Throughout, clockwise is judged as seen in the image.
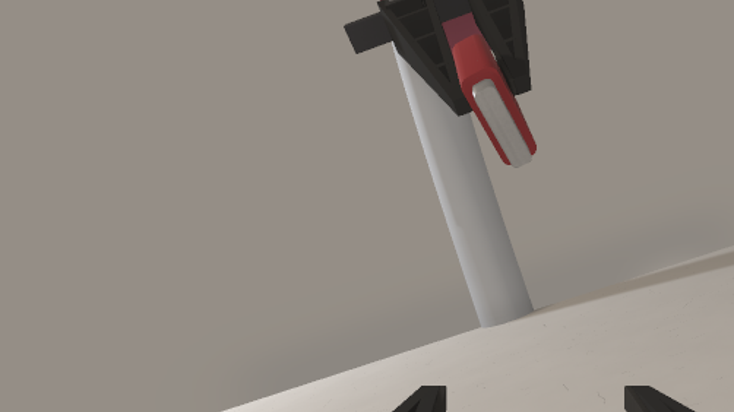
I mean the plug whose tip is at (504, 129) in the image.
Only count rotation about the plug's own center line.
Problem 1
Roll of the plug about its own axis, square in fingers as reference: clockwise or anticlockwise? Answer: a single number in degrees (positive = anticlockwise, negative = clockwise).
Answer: 9
